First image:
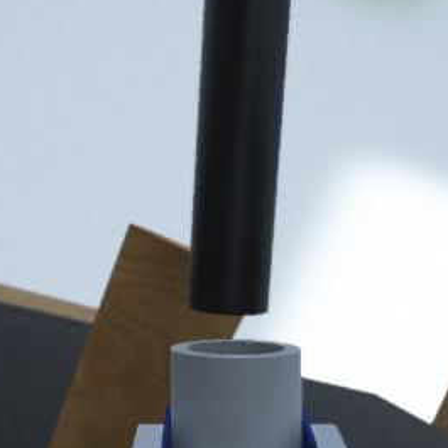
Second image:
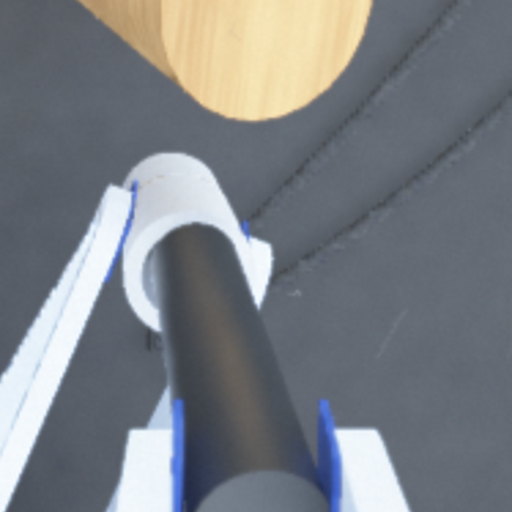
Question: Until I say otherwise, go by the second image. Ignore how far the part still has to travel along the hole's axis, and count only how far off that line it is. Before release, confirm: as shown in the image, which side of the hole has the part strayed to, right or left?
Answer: Right
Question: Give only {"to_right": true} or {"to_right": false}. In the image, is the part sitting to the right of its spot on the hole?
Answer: {"to_right": true}
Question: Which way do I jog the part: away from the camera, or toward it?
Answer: away
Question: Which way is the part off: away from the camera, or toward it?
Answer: toward
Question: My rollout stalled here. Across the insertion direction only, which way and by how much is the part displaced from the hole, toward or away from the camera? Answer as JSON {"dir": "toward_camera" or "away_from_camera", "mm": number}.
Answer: {"dir": "toward_camera", "mm": 4.3}
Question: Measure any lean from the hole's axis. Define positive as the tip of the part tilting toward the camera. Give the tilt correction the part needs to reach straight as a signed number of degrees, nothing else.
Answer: -6.8
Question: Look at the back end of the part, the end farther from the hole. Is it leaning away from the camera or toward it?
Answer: Away
